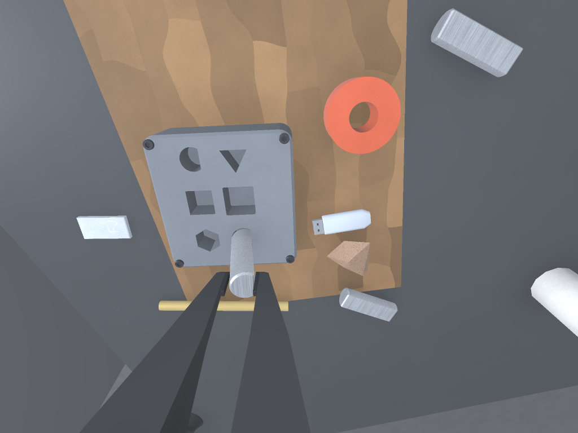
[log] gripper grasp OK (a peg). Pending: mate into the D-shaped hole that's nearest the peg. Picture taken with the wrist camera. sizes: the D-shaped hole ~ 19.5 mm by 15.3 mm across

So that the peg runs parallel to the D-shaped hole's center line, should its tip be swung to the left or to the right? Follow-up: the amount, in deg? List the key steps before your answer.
Tip at (244, 239)
50 mm back along its center line: (245, 280)
If it were straight, that would be at (233, 280)
The difference has a component of 11.9 px to the right
At about 1.65 px/mm, that's 11.9 / 1.65 = 7.2 mm
Its tail end leans asin(7.2 / 50) = 8° that way, so its tip points to the left
Answer: right, 8°
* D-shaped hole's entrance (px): (244, 239)
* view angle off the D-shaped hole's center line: 31°
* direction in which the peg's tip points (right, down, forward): [-0.16, -0.43, 0.89]
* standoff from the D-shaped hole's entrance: 1.8 mm
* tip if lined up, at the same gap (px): (244, 240)
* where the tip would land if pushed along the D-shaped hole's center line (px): (244, 238)
